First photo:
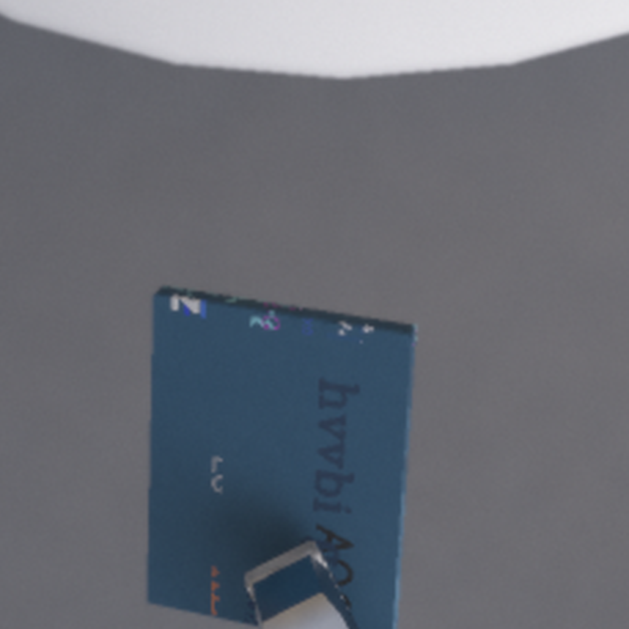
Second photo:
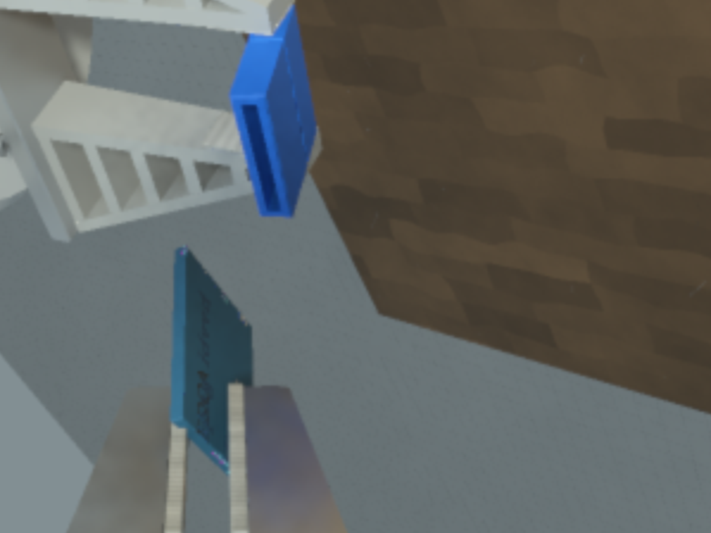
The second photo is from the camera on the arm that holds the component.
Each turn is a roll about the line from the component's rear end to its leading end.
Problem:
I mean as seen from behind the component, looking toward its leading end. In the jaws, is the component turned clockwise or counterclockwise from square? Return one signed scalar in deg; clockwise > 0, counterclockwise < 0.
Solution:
-26
